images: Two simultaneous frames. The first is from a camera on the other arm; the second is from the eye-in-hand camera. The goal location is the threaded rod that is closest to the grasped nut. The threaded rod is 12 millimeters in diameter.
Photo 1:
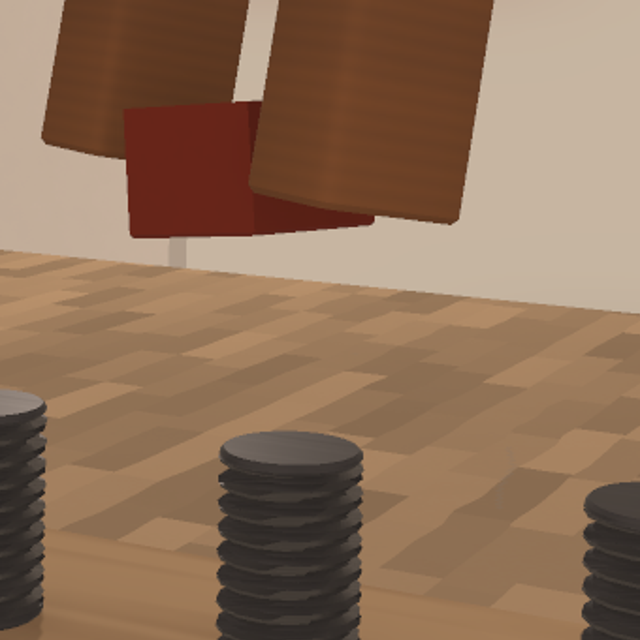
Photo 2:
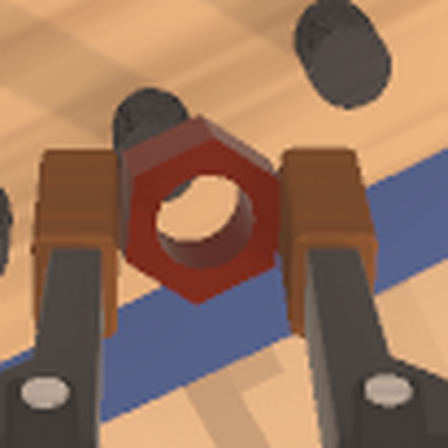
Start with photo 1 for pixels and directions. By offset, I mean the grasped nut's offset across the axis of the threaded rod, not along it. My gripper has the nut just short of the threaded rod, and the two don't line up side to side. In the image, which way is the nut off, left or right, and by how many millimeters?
Left, 4 mm
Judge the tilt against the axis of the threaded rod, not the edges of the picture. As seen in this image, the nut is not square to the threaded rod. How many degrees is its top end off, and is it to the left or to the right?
4.3 degrees, to the left
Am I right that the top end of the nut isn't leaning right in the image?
Yes
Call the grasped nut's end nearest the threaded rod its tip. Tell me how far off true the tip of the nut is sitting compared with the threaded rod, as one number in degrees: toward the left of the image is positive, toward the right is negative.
-4.3°
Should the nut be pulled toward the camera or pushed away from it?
pulled
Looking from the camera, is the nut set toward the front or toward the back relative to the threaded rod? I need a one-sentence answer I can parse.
It is set toward the back.
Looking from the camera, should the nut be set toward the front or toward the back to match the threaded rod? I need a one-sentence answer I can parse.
It should be set toward the front.
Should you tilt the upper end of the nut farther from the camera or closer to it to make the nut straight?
closer
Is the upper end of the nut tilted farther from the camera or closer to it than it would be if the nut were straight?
farther
